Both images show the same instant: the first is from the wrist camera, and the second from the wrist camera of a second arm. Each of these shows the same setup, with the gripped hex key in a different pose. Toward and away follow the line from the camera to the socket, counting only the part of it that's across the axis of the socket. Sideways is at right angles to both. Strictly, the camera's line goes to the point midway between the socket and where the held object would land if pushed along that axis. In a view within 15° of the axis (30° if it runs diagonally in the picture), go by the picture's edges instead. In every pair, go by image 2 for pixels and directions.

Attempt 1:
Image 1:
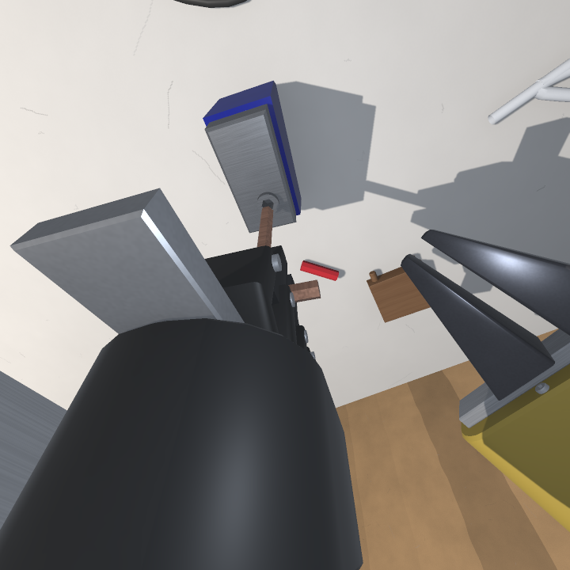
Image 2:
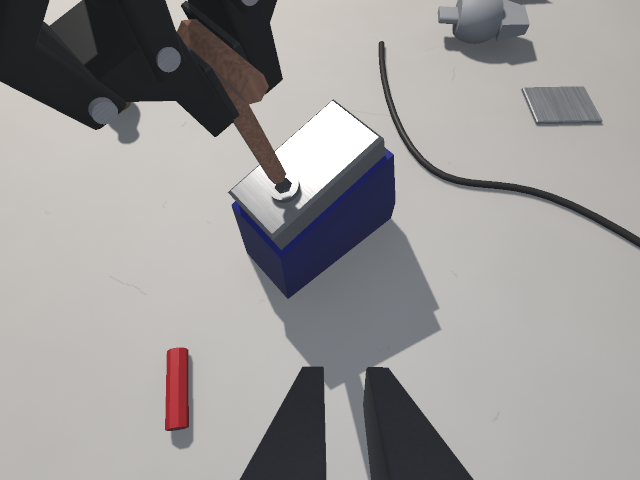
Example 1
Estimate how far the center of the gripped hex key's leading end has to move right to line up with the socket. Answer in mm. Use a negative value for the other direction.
0

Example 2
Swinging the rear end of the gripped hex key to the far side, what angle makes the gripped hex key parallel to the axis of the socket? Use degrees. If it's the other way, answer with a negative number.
0

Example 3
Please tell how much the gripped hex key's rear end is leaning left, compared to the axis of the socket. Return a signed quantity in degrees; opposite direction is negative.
0

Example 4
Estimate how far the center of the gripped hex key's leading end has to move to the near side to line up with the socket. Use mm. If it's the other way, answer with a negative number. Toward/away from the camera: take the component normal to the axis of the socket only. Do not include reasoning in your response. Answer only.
0

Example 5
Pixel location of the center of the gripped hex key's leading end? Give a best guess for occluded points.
(277, 176)

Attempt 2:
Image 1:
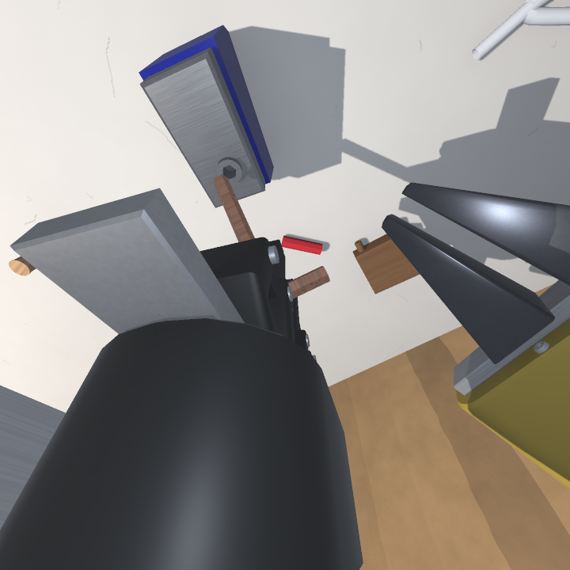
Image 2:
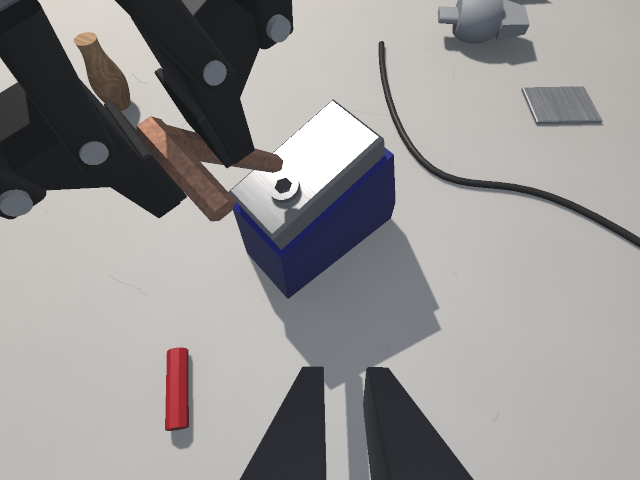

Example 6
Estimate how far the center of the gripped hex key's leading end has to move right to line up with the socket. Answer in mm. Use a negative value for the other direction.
-2

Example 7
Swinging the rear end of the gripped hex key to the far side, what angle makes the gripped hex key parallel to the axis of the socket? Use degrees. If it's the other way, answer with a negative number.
19

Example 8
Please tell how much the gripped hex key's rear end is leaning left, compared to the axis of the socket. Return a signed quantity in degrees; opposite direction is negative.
18

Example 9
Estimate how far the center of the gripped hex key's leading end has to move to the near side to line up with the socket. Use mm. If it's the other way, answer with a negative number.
3

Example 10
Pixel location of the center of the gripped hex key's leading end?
(275, 163)

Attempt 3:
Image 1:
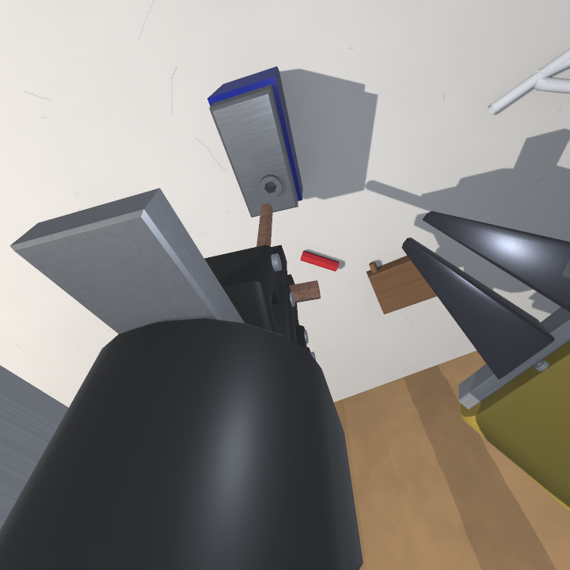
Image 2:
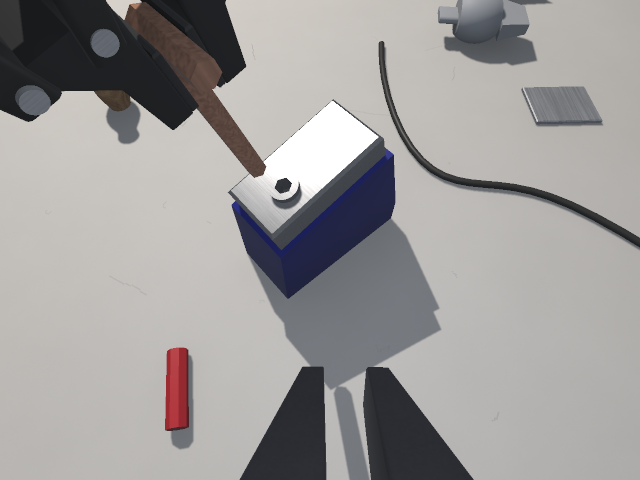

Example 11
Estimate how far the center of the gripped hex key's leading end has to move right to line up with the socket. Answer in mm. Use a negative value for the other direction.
5

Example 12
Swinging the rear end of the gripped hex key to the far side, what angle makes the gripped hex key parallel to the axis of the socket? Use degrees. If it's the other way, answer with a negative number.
0

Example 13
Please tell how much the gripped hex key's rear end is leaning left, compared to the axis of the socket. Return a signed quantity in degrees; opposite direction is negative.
2

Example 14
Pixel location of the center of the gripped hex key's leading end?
(257, 170)

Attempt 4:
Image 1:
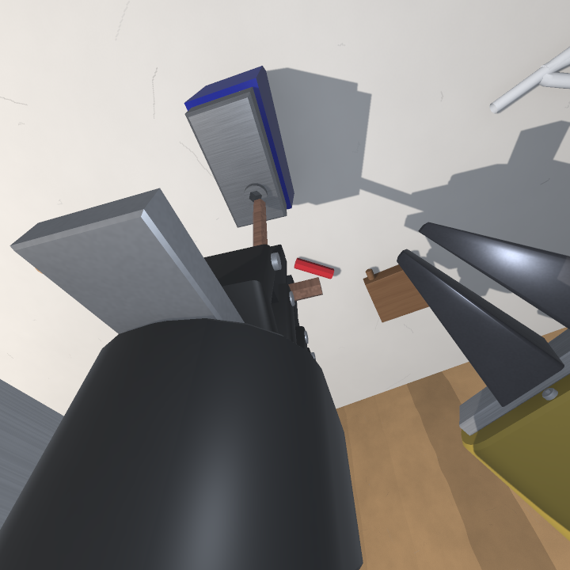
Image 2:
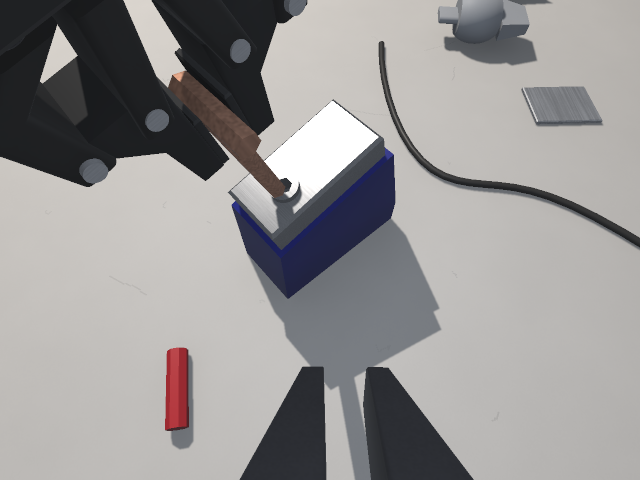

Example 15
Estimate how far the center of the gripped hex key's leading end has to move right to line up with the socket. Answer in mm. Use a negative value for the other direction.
3

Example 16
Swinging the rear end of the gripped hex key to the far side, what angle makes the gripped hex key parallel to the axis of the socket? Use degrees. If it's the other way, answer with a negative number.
4

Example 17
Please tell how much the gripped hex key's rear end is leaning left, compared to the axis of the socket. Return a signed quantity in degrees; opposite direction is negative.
5

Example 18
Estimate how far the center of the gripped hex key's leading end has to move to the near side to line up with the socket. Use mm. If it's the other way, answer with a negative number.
-2

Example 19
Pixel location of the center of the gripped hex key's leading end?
(277, 190)

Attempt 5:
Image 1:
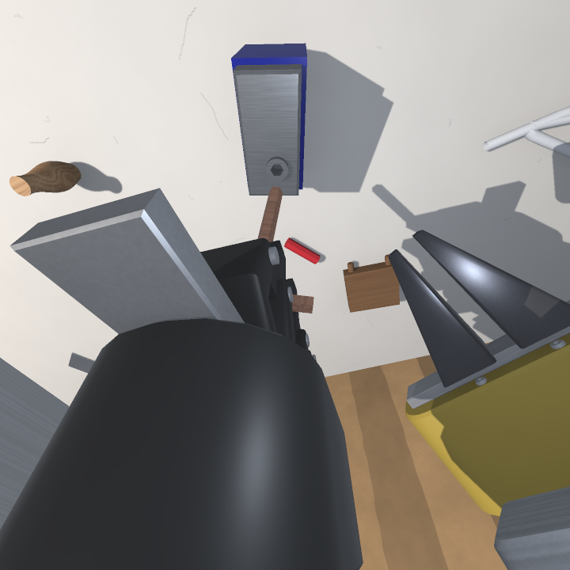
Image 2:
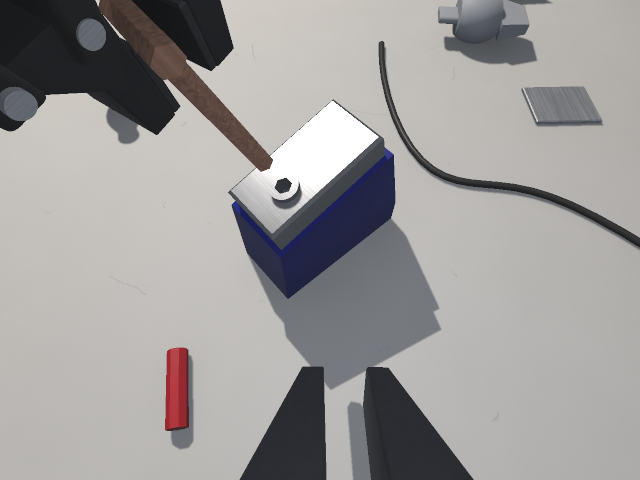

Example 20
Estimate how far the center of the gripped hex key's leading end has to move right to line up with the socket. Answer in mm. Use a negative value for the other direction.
2

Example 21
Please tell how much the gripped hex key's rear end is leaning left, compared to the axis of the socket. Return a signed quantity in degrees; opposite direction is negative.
8

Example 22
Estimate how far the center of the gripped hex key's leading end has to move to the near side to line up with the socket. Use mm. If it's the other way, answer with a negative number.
-1

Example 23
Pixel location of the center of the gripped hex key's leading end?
(264, 163)
